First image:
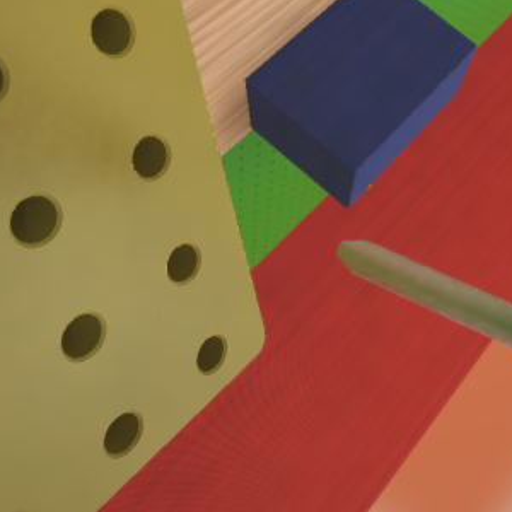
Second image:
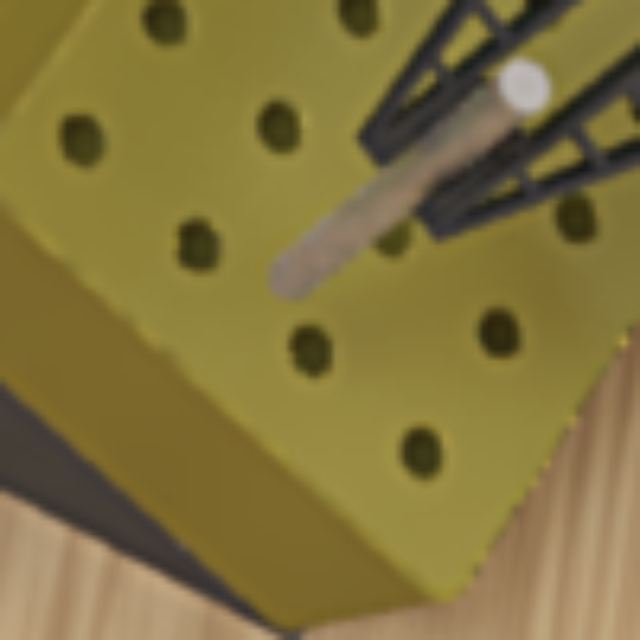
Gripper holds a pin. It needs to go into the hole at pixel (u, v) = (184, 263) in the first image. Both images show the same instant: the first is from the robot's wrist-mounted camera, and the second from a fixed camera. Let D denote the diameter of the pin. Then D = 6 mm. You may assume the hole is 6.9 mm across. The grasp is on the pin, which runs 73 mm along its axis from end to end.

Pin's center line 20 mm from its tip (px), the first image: (445,295)
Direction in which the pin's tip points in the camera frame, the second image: [-0.35, 0.27, 0.90]
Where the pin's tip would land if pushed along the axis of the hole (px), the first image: (222,220)
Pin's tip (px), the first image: (342,248)

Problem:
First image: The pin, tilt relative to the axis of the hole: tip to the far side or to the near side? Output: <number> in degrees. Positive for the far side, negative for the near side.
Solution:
-6.0

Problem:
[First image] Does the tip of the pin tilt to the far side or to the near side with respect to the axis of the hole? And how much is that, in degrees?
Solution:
6.0° to the near side
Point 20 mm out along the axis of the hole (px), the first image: (269,288)
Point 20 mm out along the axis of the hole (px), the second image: (276,219)
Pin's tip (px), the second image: (280,286)
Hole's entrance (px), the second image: (200,245)

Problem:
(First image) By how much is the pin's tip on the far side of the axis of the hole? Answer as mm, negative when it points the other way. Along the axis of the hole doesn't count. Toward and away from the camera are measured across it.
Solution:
6.0

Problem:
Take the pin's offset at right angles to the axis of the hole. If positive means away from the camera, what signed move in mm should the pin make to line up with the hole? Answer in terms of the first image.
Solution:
-6.0 mm

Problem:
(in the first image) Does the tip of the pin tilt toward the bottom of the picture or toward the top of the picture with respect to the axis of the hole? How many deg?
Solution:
9.5° up

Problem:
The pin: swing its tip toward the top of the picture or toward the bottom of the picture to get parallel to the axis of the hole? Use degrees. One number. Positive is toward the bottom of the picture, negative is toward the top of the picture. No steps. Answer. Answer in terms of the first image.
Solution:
9.5
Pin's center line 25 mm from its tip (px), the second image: (358,222)
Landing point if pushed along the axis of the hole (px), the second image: (174,320)

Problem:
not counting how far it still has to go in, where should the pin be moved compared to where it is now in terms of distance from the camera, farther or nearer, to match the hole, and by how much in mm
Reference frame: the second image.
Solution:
farther, 7.4 mm

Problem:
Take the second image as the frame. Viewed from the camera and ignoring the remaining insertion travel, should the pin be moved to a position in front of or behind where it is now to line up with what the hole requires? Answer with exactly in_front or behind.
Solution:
behind
